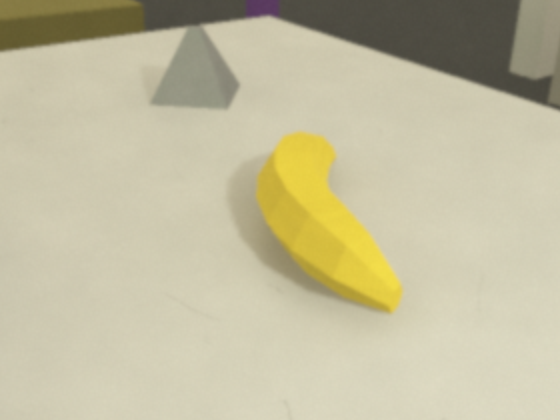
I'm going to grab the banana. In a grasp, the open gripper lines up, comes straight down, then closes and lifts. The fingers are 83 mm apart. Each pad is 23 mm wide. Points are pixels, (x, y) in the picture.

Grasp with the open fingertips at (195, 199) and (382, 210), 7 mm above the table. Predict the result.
It's held firmly, and lifts cleanly.
